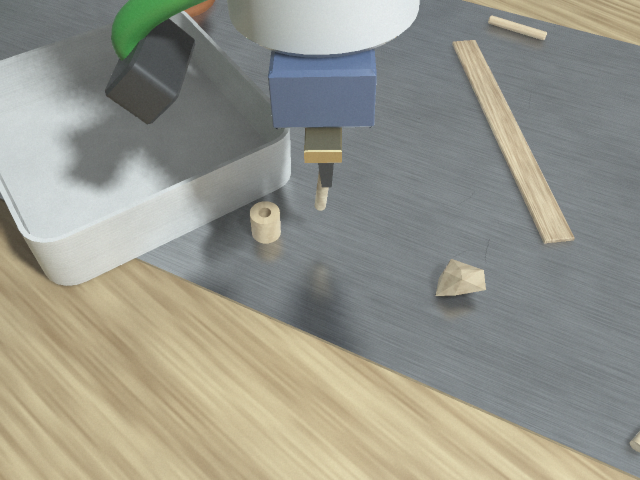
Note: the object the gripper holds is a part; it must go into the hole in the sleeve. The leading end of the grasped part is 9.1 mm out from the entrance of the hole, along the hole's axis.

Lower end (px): (320, 205)
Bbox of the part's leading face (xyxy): [314, 201, 325, 210]
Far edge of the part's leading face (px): (319, 201)
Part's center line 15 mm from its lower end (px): (322, 189)
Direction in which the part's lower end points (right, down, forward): [-0.06, 0.51, 0.86]
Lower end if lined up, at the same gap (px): (263, 201)
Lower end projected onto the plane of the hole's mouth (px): (319, 216)
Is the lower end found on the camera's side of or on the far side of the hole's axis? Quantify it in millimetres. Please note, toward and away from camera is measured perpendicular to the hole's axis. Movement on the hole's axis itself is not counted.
Camera's side, 4.1 mm
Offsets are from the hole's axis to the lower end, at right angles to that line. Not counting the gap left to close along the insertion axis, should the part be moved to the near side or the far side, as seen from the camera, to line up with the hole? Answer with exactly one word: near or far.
far
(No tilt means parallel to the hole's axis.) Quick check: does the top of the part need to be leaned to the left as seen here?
Yes.
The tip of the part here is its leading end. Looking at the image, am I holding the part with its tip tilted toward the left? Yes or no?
Yes
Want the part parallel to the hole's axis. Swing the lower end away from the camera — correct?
No
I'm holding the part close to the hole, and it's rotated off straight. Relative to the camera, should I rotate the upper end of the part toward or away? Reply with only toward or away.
away
